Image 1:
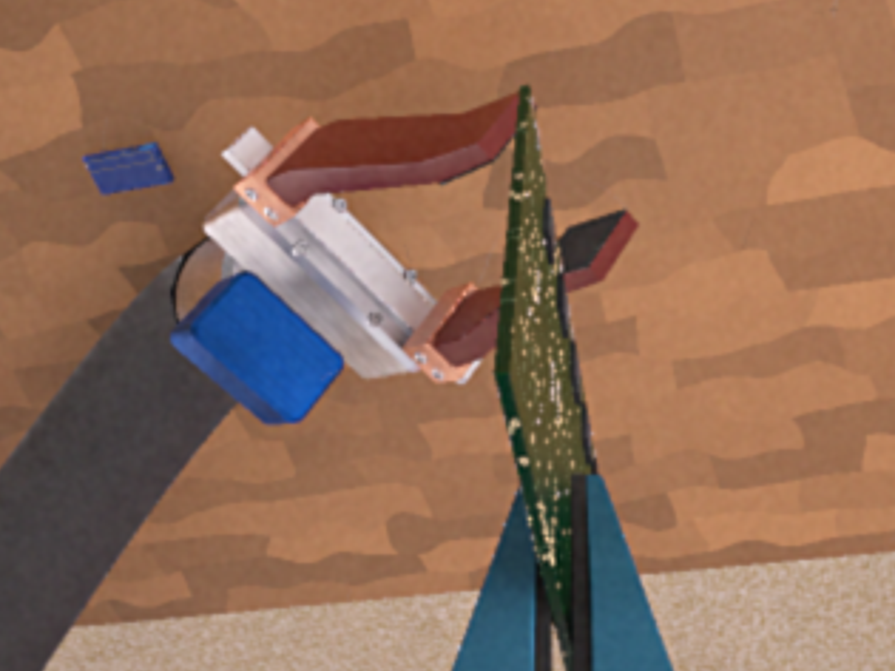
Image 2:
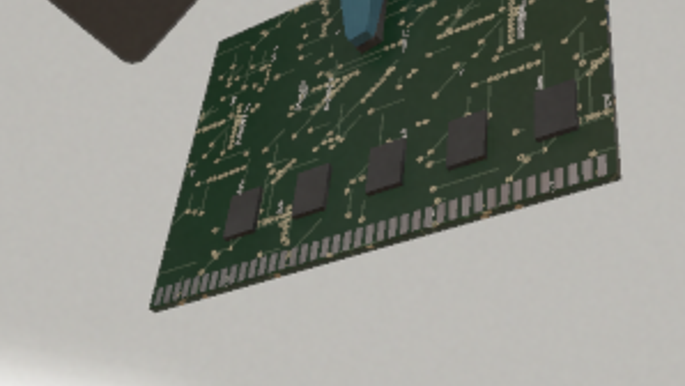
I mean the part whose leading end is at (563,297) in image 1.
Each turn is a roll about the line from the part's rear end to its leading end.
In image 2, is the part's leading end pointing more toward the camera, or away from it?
toward
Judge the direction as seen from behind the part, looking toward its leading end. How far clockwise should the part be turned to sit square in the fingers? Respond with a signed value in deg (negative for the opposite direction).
8
